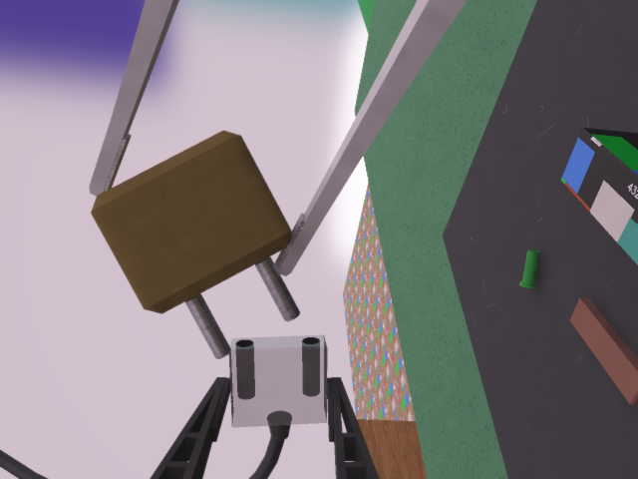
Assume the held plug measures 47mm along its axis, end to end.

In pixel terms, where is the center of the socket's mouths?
(278, 342)

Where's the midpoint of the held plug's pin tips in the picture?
(259, 336)

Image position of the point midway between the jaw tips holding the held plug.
(193, 233)

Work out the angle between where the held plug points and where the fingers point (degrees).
58

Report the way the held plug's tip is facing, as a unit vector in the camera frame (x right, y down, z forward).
[0.47, 0.88, 0.06]

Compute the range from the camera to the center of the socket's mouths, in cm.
16.3 cm

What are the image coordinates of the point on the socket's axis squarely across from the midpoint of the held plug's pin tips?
(277, 305)

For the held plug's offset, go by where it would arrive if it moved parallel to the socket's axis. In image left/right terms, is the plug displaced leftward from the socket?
Yes

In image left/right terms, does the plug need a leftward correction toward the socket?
No

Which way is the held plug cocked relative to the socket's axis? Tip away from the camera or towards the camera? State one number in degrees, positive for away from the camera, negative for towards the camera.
-13

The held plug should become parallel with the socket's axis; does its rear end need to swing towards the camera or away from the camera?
Towards

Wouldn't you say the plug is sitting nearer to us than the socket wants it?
Yes

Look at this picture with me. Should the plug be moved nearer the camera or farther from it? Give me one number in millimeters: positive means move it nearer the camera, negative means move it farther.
-21.3 mm

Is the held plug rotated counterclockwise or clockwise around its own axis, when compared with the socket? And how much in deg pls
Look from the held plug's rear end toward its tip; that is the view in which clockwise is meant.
2 degrees counterclockwise

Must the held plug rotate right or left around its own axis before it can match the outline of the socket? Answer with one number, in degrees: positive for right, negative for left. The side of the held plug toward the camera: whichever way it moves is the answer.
-2

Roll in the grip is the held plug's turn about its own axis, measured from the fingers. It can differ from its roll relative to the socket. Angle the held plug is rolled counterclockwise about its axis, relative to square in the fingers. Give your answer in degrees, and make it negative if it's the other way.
-14

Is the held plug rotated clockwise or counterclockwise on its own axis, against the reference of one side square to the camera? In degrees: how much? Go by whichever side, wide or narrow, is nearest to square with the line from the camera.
7 degrees clockwise
